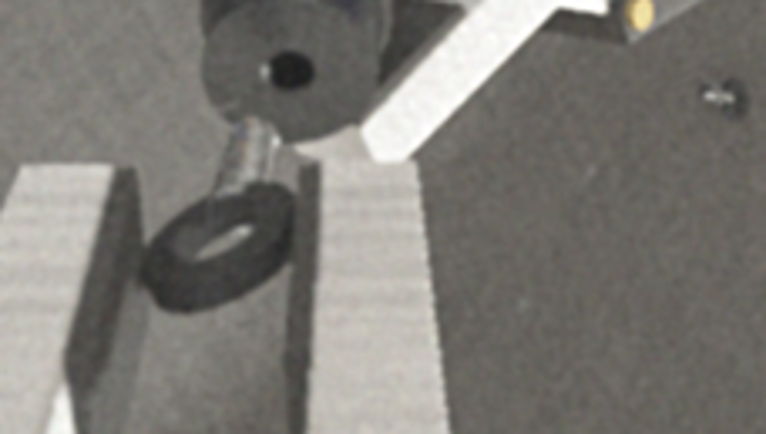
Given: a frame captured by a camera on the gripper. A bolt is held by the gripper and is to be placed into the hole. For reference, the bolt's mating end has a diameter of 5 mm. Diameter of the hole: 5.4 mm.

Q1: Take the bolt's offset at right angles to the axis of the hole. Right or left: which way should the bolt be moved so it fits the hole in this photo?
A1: right
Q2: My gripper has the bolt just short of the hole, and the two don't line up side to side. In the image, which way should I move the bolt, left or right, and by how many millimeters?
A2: Right, 3.0 mm
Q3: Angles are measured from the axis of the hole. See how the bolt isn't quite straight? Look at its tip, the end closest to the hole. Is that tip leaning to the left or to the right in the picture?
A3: Right
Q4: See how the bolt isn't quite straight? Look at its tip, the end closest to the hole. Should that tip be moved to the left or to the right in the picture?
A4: Left
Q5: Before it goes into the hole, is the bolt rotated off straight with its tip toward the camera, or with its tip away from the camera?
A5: It's rotated with its tip away from the camera.
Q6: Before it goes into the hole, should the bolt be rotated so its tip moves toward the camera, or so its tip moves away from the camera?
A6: It should be rotated so its tip moves toward the camera.
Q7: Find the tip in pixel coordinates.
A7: (254, 137)
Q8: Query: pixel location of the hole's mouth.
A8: (290, 72)
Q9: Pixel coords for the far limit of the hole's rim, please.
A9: (287, 91)
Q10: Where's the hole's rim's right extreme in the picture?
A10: (313, 74)
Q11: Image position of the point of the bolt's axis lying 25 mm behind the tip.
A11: (210, 285)
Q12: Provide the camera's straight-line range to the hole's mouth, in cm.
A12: 15.4 cm
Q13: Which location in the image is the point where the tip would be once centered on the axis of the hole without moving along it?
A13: (283, 137)
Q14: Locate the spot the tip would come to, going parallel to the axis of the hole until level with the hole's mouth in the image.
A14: (262, 71)
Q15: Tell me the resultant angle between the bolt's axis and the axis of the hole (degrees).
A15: 8°
